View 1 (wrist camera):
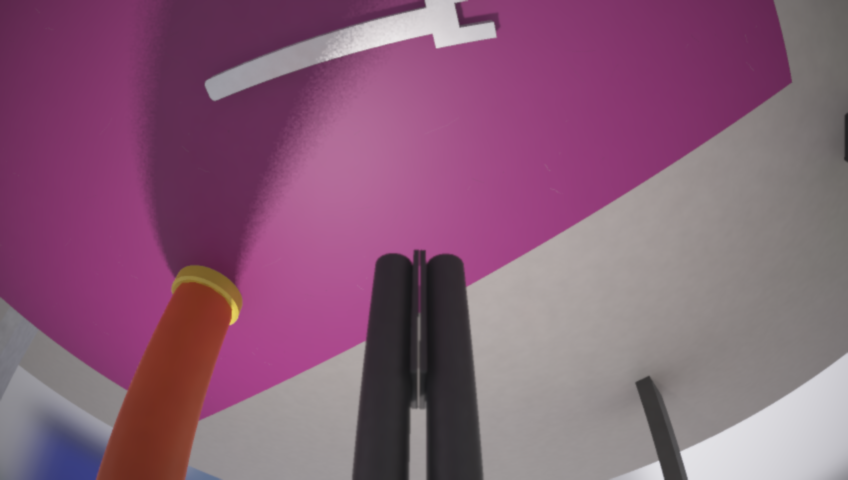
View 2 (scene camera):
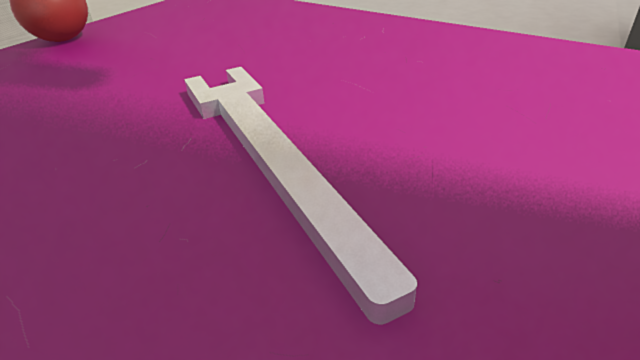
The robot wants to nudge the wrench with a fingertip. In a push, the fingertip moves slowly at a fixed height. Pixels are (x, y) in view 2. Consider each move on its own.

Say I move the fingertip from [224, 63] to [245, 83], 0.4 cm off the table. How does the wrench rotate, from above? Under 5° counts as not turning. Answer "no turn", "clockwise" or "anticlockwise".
no turn

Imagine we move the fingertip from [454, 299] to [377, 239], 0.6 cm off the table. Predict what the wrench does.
It slides along with almost no turn.

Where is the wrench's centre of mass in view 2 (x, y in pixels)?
[267, 144]

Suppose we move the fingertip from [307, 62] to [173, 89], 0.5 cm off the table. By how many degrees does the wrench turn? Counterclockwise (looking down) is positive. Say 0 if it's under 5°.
23

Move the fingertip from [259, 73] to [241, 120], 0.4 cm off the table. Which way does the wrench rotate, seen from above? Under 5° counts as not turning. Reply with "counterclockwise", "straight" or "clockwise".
counterclockwise

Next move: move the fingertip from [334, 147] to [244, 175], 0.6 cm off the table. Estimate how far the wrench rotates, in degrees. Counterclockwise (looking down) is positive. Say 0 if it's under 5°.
-22

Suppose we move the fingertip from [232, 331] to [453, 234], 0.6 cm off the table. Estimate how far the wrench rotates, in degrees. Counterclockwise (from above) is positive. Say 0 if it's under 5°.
22

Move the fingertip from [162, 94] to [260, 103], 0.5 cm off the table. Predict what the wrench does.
It slides, and turns clockwise by about 20° (seen from above).

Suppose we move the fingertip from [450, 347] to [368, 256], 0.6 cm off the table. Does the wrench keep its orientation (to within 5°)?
Yes
